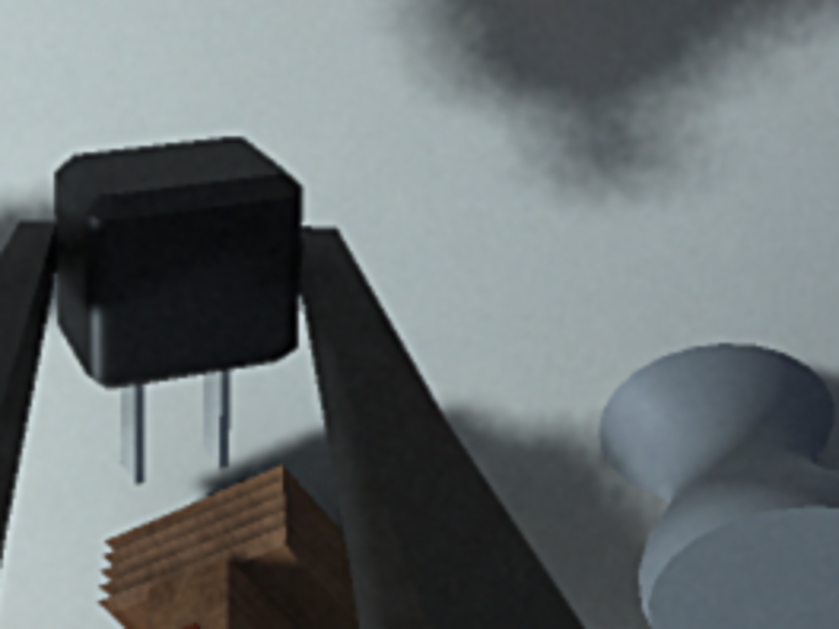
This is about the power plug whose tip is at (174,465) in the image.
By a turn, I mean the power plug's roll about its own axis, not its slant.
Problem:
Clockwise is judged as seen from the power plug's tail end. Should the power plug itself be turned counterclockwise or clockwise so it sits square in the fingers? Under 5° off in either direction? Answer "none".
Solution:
clockwise
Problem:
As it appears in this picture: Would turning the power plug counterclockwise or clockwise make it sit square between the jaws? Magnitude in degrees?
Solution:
clockwise, 21°
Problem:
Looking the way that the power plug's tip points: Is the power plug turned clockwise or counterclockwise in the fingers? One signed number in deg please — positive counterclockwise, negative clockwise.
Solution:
21
